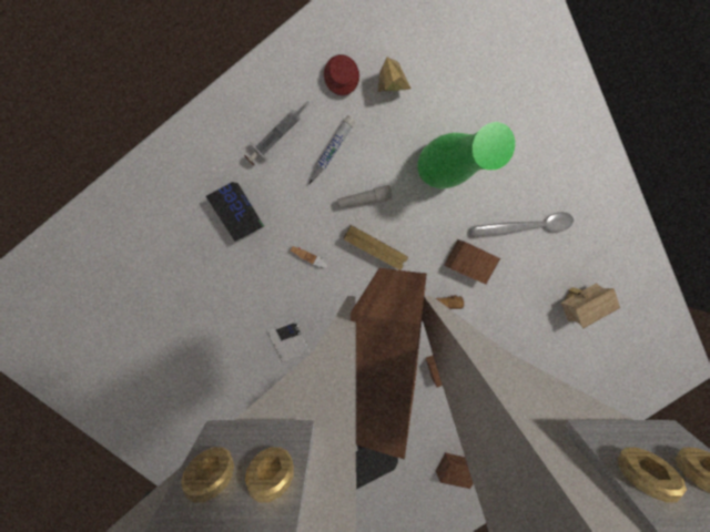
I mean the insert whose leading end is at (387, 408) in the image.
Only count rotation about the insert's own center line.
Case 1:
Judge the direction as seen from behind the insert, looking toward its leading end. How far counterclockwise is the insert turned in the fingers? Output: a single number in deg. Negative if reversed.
-18

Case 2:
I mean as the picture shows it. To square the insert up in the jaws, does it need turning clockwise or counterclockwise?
counterclockwise

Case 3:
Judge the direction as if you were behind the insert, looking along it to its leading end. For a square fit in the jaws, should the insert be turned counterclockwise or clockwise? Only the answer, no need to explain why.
counterclockwise

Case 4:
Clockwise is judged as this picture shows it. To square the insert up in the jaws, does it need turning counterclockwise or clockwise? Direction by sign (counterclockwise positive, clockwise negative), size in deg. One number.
18
